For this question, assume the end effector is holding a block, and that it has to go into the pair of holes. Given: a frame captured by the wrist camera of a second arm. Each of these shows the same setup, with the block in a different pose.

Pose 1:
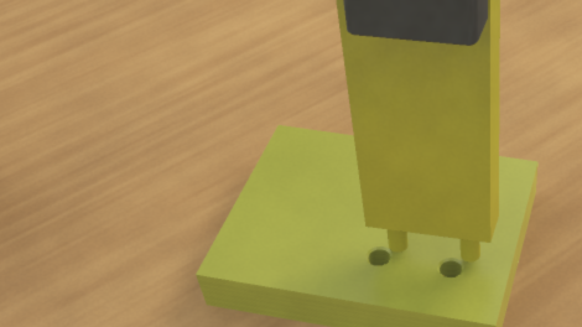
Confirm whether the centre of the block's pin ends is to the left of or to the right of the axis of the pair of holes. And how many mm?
right, 4.8 mm

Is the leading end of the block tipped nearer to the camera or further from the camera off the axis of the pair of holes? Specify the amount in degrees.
nearer, 5 degrees

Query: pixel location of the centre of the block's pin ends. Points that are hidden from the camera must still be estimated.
(434, 252)

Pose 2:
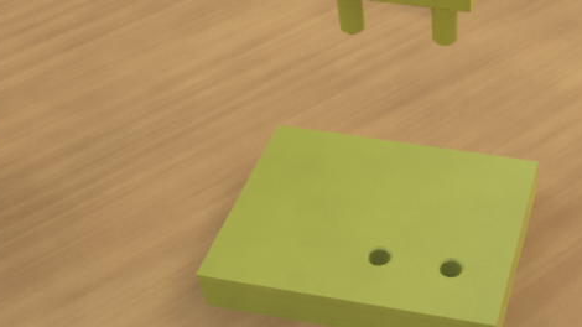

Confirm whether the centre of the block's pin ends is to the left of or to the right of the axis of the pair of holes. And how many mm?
right, 0.1 mm

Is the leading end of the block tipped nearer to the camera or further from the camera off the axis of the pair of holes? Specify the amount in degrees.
0 degrees

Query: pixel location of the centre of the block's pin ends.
(398, 34)

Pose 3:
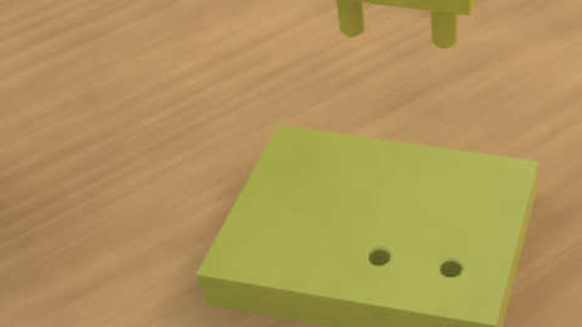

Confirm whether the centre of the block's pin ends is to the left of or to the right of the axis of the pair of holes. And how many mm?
0.0 mm

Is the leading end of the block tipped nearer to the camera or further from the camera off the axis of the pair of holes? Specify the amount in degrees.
0 degrees

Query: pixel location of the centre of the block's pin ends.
(398, 37)

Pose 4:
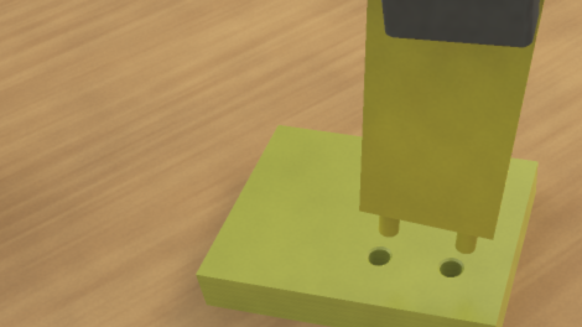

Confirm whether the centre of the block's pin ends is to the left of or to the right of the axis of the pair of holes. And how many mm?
right, 3.2 mm

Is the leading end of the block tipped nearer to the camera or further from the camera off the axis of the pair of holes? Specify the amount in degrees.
further, 2 degrees

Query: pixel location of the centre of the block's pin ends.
(426, 239)

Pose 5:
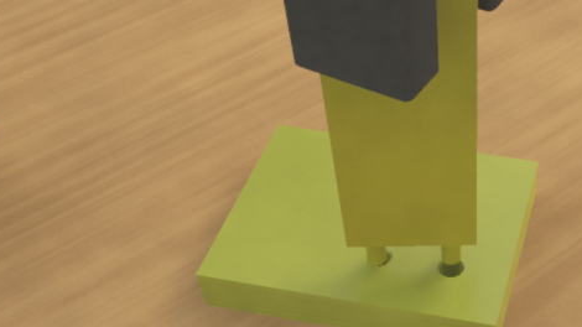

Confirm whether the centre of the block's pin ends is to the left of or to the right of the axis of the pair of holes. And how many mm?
left, 0.1 mm

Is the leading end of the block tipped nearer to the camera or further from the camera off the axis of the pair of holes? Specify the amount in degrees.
0 degrees

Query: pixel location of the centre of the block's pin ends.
(414, 259)

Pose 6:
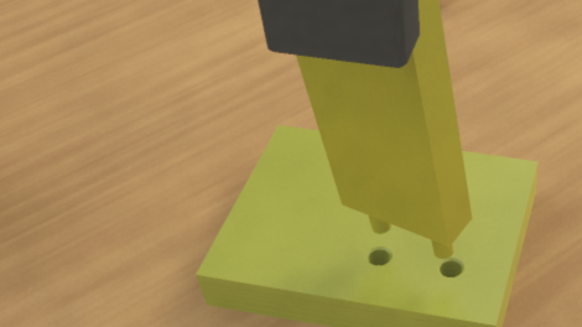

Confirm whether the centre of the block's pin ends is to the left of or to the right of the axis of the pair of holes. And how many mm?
left, 0.1 mm

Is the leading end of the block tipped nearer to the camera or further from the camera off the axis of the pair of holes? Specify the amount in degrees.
0 degrees

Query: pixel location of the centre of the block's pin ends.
(412, 240)

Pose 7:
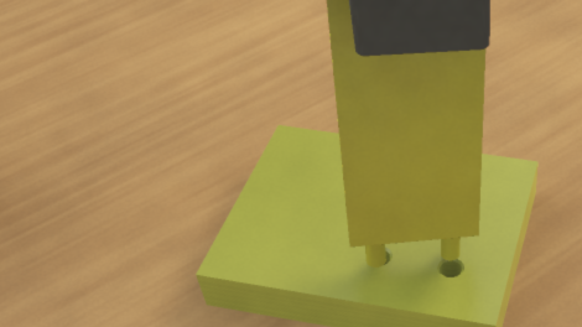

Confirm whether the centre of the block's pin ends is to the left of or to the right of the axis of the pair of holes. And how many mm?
left, 0.3 mm

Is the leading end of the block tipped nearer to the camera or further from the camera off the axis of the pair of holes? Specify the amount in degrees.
nearer, 6 degrees

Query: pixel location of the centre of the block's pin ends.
(413, 259)

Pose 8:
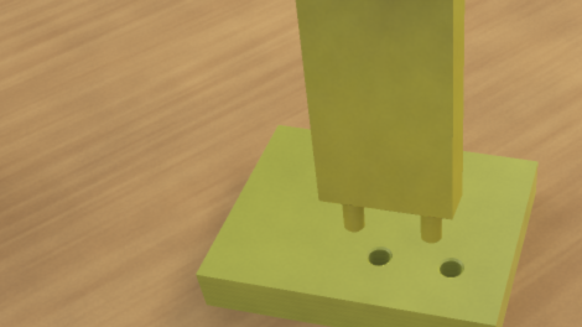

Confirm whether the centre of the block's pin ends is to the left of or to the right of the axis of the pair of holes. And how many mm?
left, 4.5 mm

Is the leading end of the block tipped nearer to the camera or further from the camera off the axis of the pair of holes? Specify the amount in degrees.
nearer, 9 degrees

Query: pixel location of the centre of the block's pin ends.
(392, 233)
